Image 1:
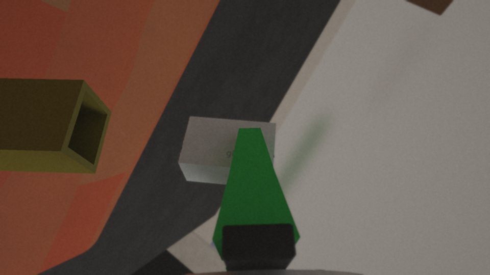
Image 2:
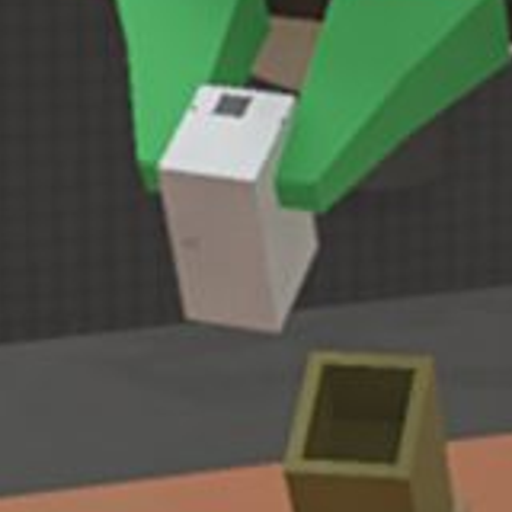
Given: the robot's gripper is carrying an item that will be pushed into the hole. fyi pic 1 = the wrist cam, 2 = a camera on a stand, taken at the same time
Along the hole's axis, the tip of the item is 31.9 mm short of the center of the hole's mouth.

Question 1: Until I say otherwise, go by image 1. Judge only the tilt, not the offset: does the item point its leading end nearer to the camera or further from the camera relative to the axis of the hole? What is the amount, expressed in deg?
2 deg further
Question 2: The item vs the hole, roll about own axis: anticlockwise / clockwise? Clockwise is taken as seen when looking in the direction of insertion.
Clockwise
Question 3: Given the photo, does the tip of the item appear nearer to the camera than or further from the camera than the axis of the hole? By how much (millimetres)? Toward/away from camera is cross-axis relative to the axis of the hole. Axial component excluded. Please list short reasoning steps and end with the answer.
Image 1: leading end at [187, 148], hole at [89, 128]
Image 2: leading end at [252, 283], hole at [359, 413]
Let g be the gap along the axis, d the offset away from image 1's camera, and s the offset downward in image 1
s ≈ 6.4 mm
In image 1 it looks 33.8 mm out along the axis: 0.87 g + 0.5 d - 0.02 s = 33.8
In image 2 it looks -13.2 mm across the axis (right is positive): -0.99 d - 0.1 s = -13.2
Solving: g = 31.7 mm, d = 12.7 mm
Answer: 12.7 mm further
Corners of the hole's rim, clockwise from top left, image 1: [85, 90], [107, 114], [93, 165], [67, 146]
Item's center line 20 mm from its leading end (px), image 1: [238, 153]
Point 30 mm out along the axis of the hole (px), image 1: [174, 131]
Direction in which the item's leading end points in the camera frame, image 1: [-0.99, -0.08, 0.08]
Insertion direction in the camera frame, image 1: [-1.00, -0.03, 0.04]
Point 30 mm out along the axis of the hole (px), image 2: [337, 298]
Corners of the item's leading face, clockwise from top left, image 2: [227, 234], [317, 247], [278, 333], [186, 319]
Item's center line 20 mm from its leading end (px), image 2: [238, 193]
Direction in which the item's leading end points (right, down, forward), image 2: [0.05, 0.78, 0.63]
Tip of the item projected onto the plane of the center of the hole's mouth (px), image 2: [279, 405]
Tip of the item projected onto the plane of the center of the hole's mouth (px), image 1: [107, 146]
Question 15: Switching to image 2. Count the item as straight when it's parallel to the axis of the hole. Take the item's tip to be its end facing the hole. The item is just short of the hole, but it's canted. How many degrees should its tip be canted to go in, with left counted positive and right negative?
-2°
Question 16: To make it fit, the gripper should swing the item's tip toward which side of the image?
Right
